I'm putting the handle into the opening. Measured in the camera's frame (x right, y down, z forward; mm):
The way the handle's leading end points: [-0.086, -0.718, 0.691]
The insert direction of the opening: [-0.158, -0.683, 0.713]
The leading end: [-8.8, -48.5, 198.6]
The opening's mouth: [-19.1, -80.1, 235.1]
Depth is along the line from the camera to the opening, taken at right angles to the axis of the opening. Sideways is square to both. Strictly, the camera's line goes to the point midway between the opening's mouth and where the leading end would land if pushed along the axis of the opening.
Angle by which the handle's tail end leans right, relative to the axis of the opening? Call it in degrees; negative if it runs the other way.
-4

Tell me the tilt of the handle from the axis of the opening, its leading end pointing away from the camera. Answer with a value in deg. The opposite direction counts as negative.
-2

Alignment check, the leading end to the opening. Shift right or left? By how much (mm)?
3.0 mm left

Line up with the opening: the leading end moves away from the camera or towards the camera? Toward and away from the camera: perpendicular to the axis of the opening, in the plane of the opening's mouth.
away
